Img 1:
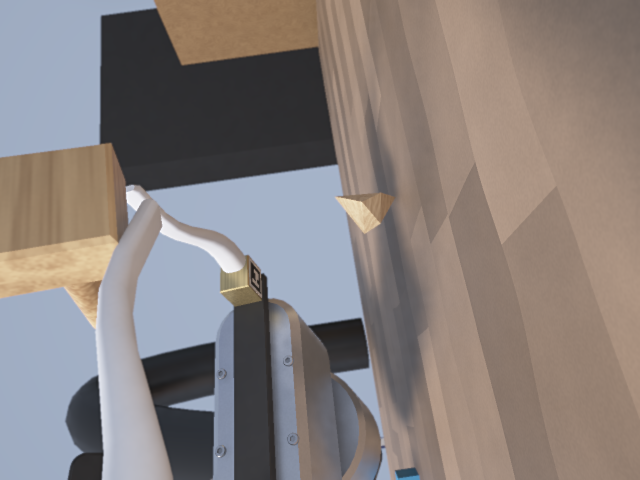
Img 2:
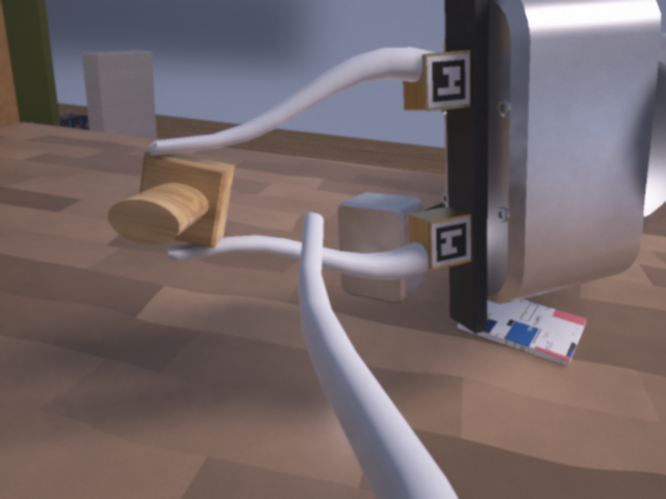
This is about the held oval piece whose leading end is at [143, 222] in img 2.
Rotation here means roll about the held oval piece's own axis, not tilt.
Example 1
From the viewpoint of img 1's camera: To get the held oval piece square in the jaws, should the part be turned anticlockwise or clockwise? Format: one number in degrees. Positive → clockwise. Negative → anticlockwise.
16
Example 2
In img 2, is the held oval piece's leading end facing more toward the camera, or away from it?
toward
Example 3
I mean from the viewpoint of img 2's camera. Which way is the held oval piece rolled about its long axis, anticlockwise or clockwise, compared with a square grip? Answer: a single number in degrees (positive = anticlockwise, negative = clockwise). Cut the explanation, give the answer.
-16
